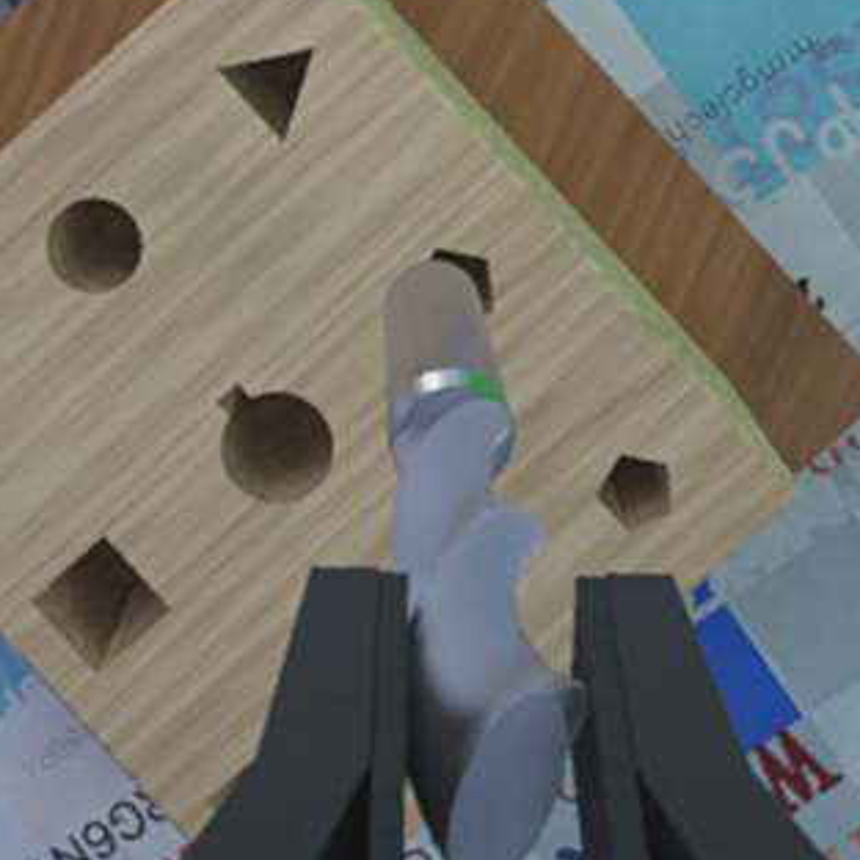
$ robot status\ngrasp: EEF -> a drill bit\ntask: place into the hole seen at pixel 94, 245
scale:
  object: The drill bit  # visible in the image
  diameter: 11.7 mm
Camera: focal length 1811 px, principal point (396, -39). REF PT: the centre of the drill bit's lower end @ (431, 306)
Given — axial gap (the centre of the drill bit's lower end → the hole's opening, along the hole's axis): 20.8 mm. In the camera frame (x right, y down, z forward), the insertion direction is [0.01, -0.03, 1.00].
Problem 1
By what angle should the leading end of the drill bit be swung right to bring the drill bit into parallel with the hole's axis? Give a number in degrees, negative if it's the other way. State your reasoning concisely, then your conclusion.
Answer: Leading end at (431, 306)
50 mm back along its center line: (450, 422)
If it were straight, that would be at (436, 422)
The difference has a component of 13.6 px right
At about 10.76 px/mm, that's 13.6 / 10.76 = 1.3 mm
Its tail end leans asin(1.3 / 50) = 1° that way, so its leading end points left
So: +1
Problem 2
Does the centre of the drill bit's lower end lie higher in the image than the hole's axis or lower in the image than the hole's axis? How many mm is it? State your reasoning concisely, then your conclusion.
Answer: Leading end at (431, 306), hole at (94, 245)
Gap along the axis ≈ 20.8 mm
Pushed straight in, it lands at (430, 272)
Its miss has a component of 25.7 px down in the image
Scale that way ≈ 7.53 px/mm
Offset = 25.7 / 7.53 = 3.4 mm
So: lower, 3.4 mm
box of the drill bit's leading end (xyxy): [393, 268, 470, 344]
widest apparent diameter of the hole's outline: 97 px
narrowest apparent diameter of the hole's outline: 96 px
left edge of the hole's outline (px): (45, 245)
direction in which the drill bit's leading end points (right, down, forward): [-0.01, -0.03, 1.00]
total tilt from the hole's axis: 1 degree
